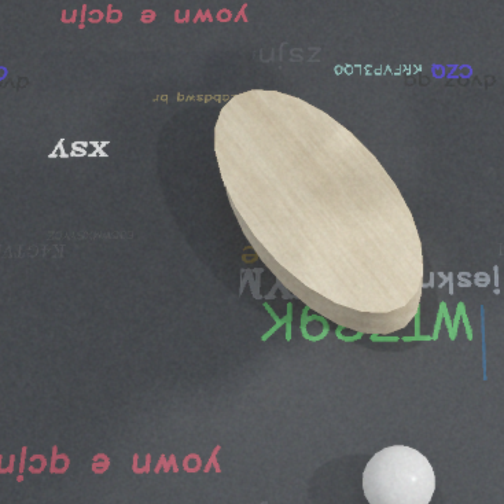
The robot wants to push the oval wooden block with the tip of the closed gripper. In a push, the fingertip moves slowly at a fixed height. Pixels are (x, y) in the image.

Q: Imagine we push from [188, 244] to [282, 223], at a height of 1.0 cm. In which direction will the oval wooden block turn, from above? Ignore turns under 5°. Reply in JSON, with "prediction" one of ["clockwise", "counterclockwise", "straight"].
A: {"prediction": "straight"}

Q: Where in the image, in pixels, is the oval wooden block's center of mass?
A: [318, 209]
